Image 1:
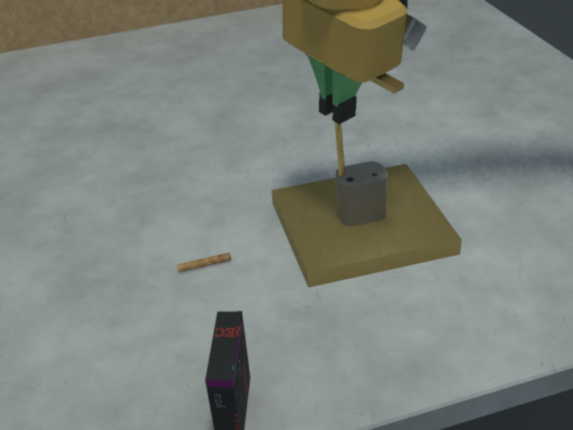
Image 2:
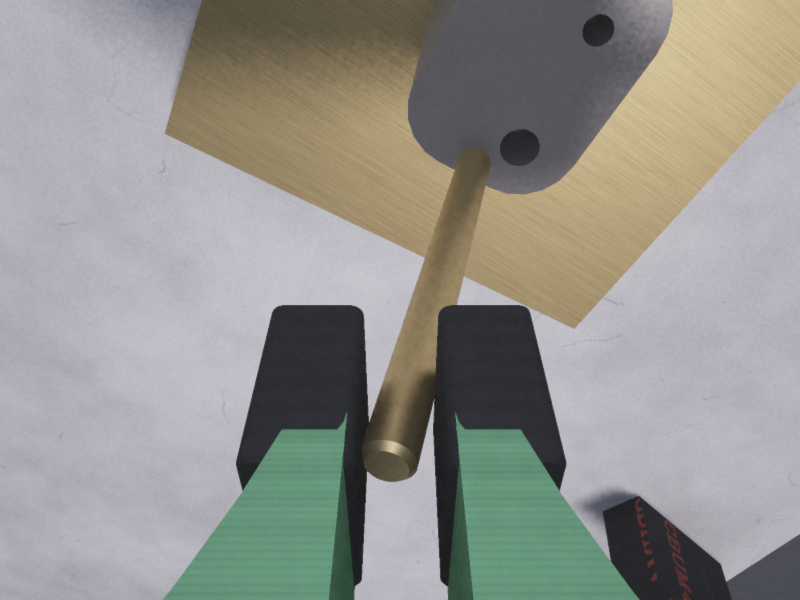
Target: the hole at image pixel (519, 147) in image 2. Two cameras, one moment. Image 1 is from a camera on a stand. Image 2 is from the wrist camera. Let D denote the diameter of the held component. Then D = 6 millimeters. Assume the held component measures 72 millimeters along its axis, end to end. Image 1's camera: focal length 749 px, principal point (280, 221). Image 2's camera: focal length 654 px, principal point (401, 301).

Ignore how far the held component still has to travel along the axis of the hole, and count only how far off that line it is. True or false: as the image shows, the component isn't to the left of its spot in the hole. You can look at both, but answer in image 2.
False
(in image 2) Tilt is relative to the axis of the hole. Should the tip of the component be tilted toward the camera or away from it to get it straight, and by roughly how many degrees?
Toward the camera, 2°
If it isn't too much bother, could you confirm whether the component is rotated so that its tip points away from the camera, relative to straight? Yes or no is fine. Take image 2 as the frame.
Yes
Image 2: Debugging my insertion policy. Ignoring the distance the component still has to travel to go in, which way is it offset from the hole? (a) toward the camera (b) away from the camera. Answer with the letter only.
b
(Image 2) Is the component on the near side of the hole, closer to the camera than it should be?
No
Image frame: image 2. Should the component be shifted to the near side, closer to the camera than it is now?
Yes
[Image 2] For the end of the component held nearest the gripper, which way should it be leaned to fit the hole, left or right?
right
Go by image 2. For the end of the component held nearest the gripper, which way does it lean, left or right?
left
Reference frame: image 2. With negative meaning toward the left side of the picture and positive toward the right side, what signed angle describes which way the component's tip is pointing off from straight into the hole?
+6°
